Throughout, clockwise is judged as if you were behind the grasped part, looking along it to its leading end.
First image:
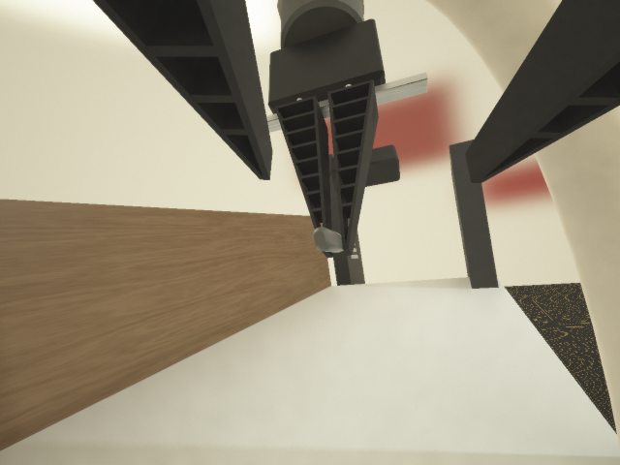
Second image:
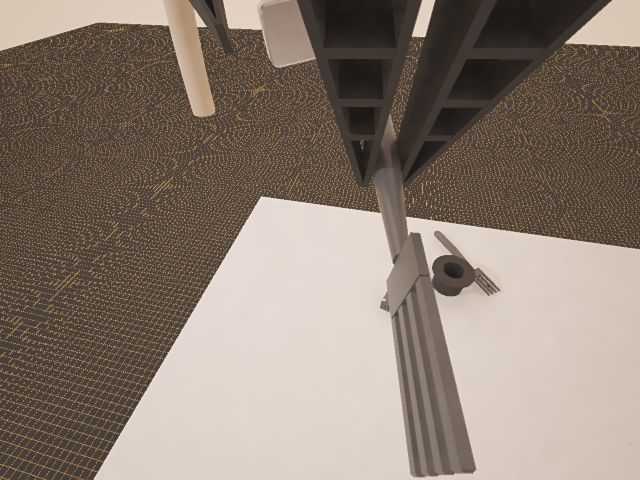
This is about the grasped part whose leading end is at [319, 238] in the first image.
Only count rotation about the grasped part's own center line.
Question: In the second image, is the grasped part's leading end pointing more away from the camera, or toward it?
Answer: away
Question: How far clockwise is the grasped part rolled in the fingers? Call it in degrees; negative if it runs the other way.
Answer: 6
